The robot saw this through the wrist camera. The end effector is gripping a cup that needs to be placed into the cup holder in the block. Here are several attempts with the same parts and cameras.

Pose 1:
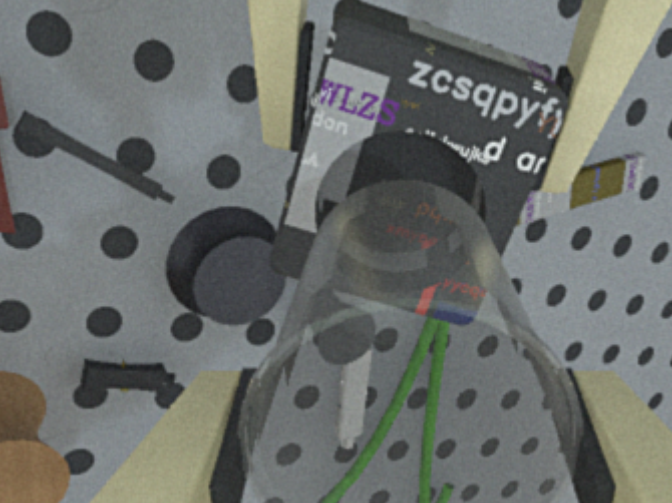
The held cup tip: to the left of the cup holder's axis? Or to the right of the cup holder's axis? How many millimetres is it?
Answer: 0.0 mm
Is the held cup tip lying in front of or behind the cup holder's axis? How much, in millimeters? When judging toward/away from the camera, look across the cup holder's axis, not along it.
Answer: 0.0 mm
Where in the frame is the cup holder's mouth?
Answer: [400, 216]
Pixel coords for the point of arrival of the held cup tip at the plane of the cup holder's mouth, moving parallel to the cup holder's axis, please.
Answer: [400, 216]
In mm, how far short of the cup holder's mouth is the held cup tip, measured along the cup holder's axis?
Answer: 29.4 mm

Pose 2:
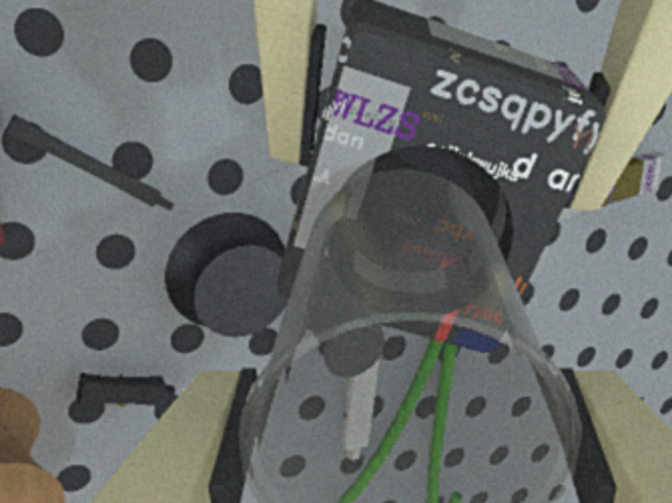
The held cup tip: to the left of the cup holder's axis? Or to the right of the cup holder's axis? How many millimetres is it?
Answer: Left, 4.3 mm
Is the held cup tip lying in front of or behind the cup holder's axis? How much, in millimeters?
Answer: In front, 1.3 mm
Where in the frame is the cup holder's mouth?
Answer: [419, 237]
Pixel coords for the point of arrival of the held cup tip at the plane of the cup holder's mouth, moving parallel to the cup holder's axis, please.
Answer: [399, 233]
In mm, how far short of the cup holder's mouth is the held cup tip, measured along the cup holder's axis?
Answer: 12.4 mm

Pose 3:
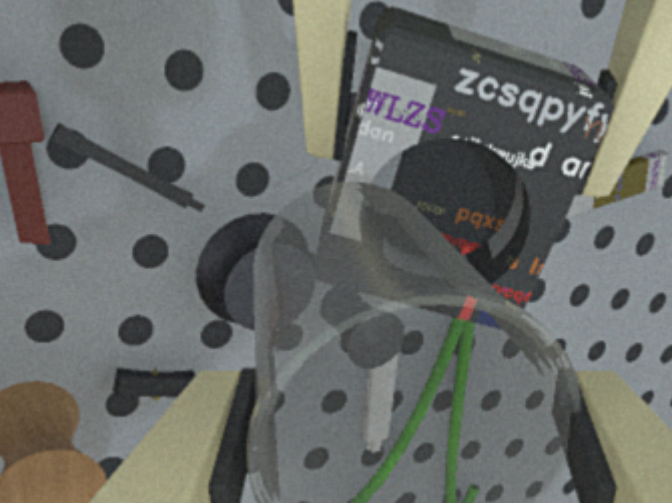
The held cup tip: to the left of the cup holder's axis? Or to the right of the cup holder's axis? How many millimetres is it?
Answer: Left, 22.6 mm
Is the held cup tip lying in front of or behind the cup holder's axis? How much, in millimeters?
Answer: In front, 2.6 mm
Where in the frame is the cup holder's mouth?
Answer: [444, 223]
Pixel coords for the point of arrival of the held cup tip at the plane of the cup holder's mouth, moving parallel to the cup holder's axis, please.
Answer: [352, 216]
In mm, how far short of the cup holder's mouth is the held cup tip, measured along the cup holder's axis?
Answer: 30.3 mm

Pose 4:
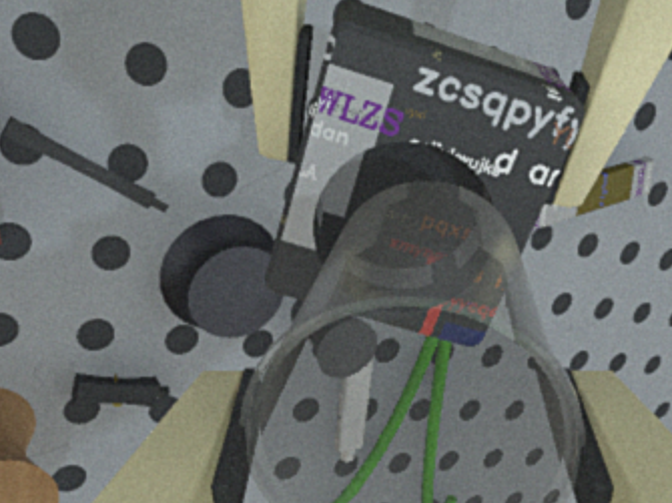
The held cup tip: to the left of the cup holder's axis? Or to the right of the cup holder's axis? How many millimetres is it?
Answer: Right, 4.2 mm
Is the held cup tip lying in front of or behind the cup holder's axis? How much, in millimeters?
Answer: Behind, 2.0 mm
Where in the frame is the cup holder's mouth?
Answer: [404, 232]
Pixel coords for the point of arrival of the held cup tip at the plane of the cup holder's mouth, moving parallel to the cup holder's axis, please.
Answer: [423, 238]
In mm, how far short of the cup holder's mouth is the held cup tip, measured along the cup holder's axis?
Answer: 16.6 mm

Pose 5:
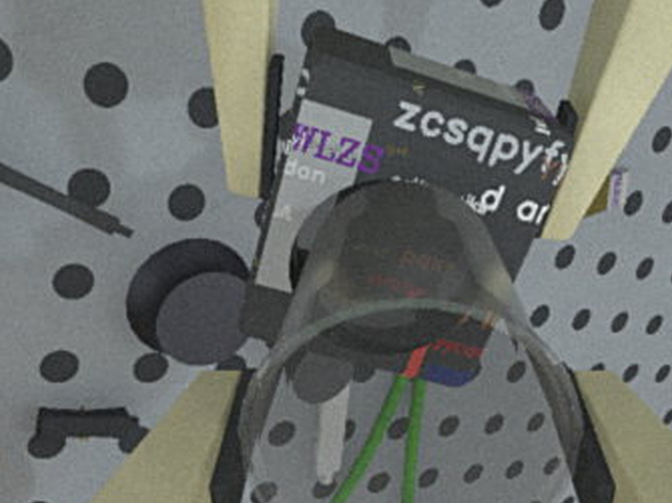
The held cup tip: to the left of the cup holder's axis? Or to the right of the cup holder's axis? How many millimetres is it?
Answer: Right, 3.6 mm
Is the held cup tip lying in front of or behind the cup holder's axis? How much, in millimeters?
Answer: In front, 1.6 mm
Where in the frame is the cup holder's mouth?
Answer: [386, 272]
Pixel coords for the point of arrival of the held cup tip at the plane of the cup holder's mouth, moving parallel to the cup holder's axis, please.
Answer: [401, 263]
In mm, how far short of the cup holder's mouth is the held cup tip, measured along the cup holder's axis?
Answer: 2.4 mm

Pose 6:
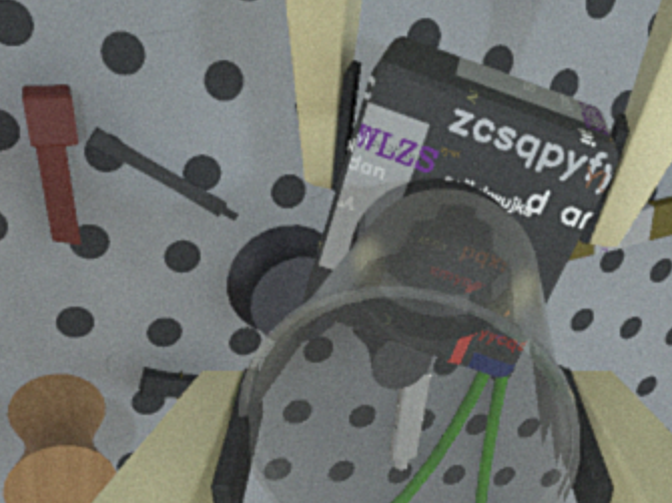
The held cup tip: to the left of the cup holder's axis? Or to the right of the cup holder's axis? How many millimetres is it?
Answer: Right, 2.4 mm
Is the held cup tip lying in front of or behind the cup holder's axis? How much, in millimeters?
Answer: In front, 5.4 mm
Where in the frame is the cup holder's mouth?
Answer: [436, 264]
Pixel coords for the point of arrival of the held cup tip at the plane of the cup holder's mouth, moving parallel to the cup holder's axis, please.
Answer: [450, 245]
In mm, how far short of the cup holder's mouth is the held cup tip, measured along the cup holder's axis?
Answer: 17.6 mm

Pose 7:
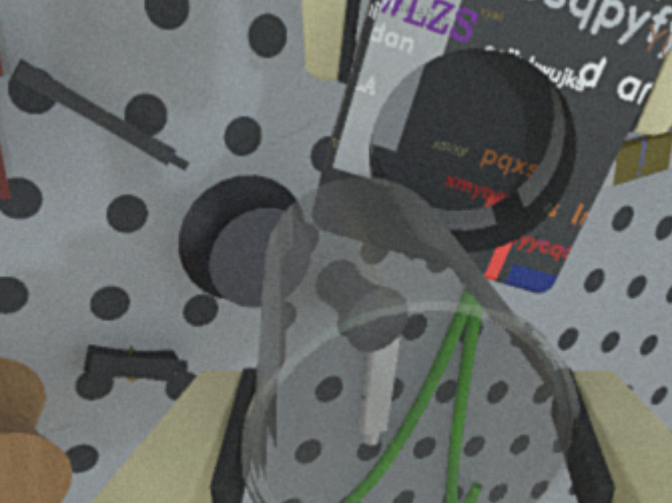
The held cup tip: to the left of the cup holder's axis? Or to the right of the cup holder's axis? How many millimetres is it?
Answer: Left, 25.2 mm
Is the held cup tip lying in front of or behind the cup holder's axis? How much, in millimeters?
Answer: Behind, 19.0 mm
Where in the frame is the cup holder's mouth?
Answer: [472, 157]
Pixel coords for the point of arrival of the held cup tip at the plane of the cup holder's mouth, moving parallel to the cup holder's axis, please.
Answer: [359, 254]
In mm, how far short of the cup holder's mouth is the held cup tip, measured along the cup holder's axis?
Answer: 5.8 mm

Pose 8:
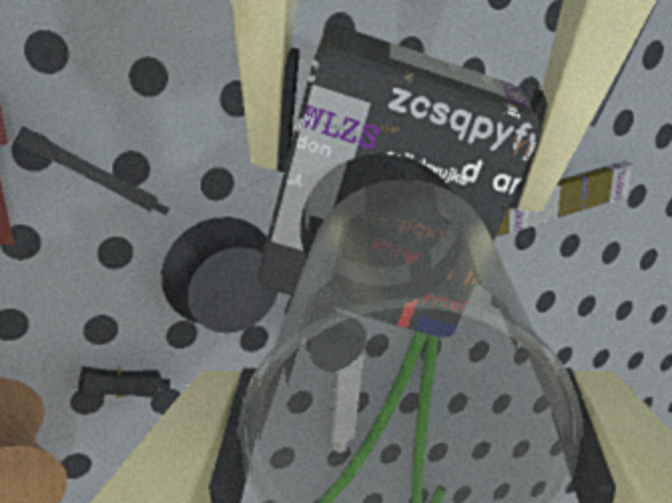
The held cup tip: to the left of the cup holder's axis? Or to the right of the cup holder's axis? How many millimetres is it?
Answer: Right, 4.6 mm
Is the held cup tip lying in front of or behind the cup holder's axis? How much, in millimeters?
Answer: In front, 6.9 mm
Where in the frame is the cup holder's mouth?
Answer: [382, 234]
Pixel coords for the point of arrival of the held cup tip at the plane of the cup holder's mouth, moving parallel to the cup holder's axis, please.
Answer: [399, 208]
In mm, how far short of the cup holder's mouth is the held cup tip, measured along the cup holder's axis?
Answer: 34.7 mm
